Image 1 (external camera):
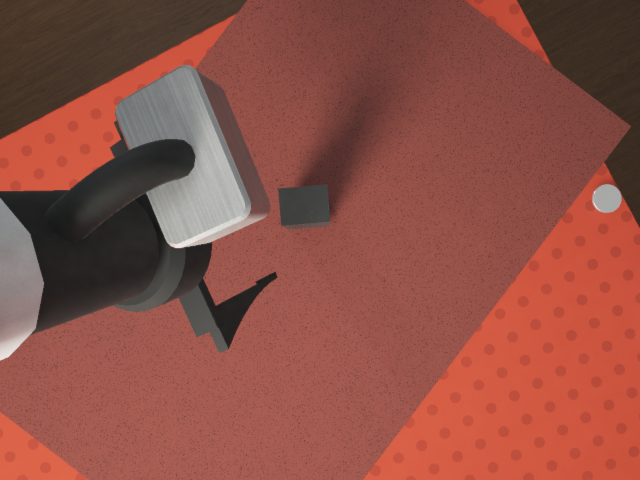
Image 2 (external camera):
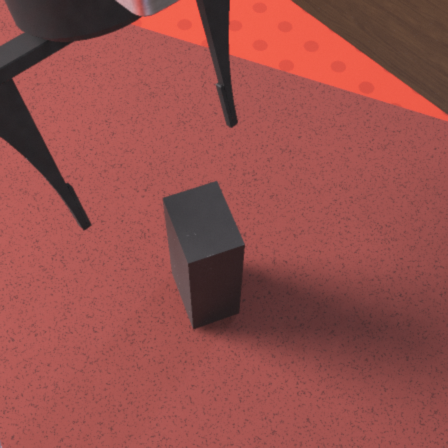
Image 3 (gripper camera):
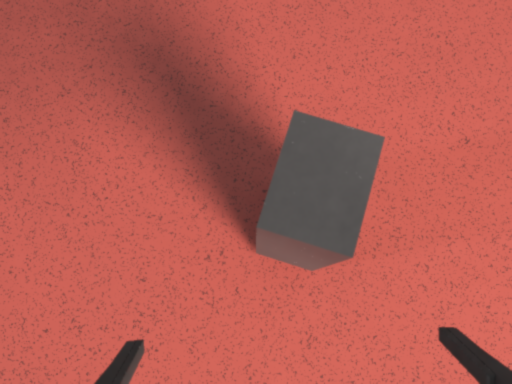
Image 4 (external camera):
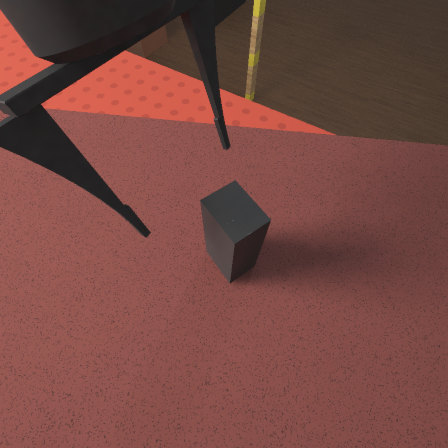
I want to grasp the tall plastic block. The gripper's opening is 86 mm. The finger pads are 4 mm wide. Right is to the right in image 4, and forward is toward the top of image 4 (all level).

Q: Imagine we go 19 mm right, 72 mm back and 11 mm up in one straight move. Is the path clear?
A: No
